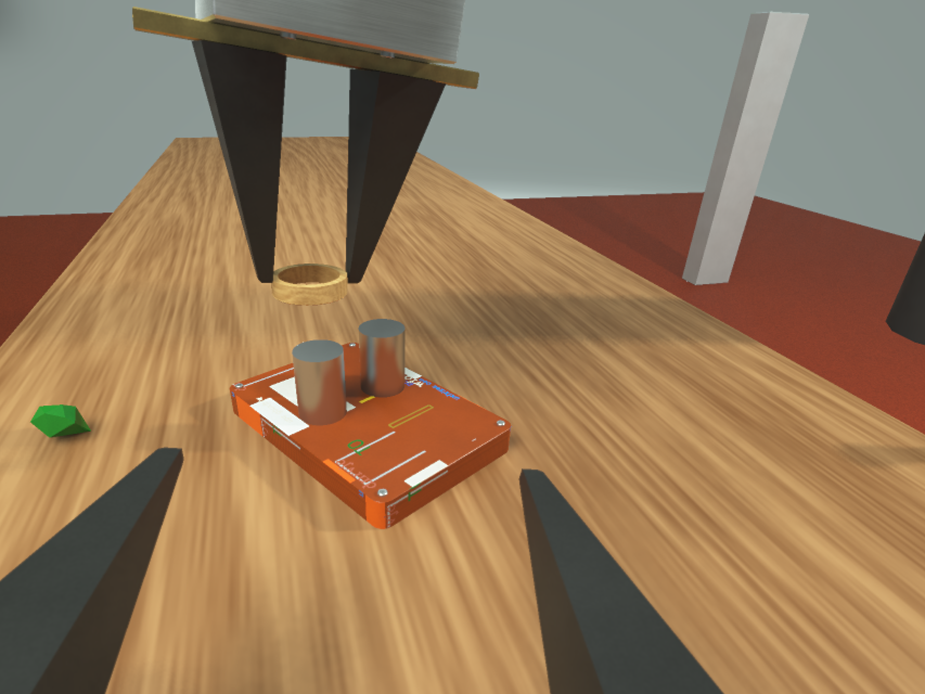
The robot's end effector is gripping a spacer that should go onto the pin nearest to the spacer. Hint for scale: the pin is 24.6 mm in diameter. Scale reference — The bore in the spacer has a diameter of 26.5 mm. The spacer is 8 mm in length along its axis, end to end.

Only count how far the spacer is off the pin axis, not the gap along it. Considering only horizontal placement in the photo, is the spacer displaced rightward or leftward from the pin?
It's displaced leftward.
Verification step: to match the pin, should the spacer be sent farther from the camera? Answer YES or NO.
YES
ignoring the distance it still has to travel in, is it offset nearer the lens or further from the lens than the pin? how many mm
nearer the lens, 9.9 mm
